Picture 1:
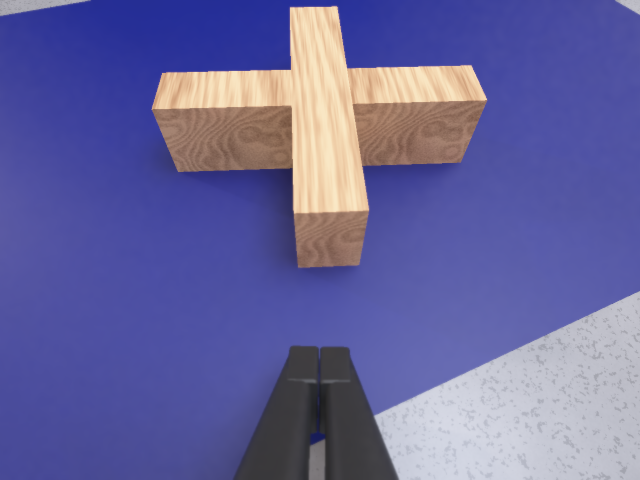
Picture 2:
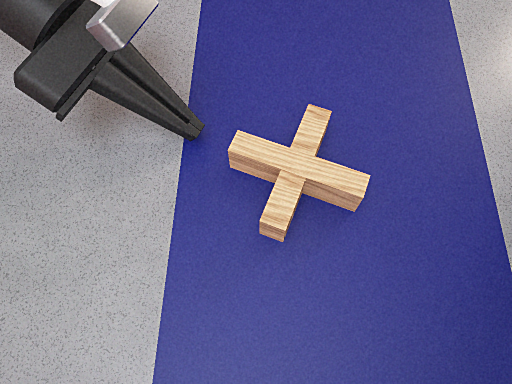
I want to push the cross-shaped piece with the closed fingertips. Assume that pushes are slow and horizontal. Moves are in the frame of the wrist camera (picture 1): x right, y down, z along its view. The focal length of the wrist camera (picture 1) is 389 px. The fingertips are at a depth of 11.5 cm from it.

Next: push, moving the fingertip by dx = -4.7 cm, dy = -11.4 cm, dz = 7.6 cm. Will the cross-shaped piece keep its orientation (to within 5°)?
No
